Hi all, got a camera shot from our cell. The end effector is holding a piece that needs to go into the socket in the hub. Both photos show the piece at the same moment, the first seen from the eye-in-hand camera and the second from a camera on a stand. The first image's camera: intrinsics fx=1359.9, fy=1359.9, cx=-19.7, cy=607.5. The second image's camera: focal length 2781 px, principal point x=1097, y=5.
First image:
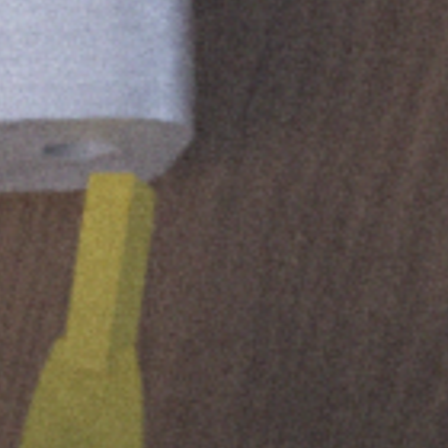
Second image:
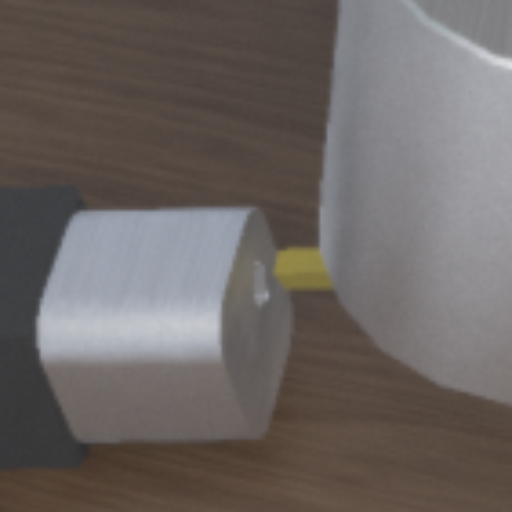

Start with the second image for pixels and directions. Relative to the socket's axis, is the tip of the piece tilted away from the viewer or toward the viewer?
away

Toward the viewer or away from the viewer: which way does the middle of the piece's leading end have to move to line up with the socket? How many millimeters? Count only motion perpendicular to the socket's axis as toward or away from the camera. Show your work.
The second image: tip at x=285, y=268, socket at x=260, y=284
The first image: tip at x=118, y=186, socket at x=79, y=151
Let g be the gap along the axis, d the offset away from the second image's camera, and s the offset downward in the second image
s ≈ -2.6 mm
In the second image it looks 3.9 mm out along the axis: 0.95 g + 0.3 d = 3.9
In the first image it looks 3.6 mm across the axis (right is positive): 0.58 d - 0.81 s = 3.6
Solving: g = 3.3 mm, d = 2.6 mm
=> 2.6 mm toward

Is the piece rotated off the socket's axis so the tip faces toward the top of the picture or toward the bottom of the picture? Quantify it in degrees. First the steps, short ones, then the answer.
Tip at x=285, y=268
10 mm back along its center line: x=337, y=266
If it were straight, that would be at x=345, y=266
The difference has a component of 0.9 px toward the top of the picture
At about 6.08 px/mm, that's 0.9 / 6.08 = 0.1 mm
Its back end leans asin(0.1 / 10) = 1° that way, so its tip points toward the bottom of the picture
=> 1° down

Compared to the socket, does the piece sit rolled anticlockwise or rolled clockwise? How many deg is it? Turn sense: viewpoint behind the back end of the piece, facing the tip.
3° anticlockwise

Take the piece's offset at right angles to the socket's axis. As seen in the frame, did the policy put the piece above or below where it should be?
Above

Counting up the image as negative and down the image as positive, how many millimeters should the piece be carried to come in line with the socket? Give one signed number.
+2.6 mm

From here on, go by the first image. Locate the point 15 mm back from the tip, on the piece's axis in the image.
x=96, y=339

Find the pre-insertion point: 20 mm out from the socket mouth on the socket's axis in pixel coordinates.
x=84, y=367

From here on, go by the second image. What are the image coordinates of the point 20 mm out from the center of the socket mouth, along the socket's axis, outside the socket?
x=381, y=282

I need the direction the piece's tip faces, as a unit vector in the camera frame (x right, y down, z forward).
[-0.95, 0.06, 0.30]

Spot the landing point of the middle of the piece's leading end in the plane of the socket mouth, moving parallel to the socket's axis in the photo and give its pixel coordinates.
x=265, y=268

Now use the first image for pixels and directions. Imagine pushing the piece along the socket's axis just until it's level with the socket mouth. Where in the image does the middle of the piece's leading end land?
x=118, y=150
